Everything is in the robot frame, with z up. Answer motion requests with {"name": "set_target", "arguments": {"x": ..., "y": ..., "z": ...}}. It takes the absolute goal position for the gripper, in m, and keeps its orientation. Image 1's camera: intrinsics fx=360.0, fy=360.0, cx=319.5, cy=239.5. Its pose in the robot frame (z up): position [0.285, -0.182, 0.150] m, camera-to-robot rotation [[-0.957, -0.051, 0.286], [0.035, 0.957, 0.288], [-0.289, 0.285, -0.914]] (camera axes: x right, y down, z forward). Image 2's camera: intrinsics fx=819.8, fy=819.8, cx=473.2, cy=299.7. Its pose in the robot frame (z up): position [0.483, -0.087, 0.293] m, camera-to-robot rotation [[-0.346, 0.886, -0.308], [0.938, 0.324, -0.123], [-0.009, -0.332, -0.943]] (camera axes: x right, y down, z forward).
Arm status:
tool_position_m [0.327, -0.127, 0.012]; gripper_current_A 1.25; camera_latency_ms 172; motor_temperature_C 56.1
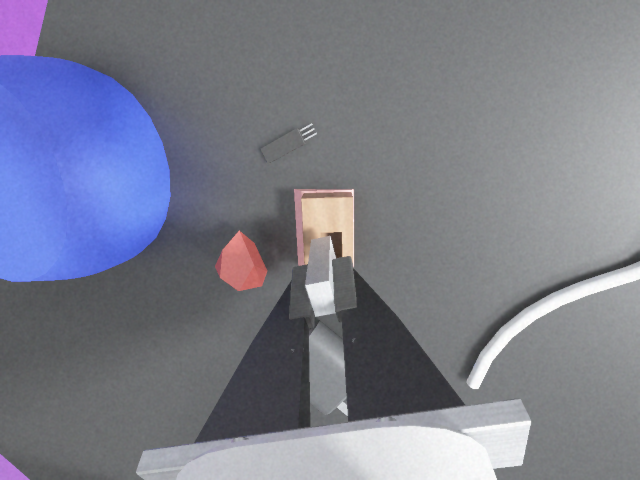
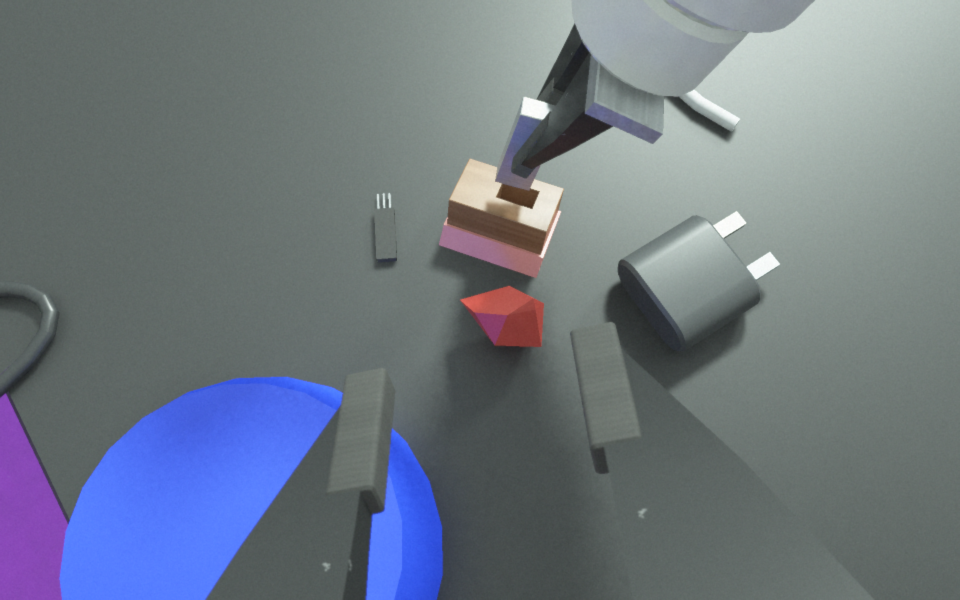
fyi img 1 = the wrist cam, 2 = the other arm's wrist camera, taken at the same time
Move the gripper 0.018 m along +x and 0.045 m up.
{"name": "set_target", "arguments": {"x": 0.345, "y": -0.127, "z": 0.057}}
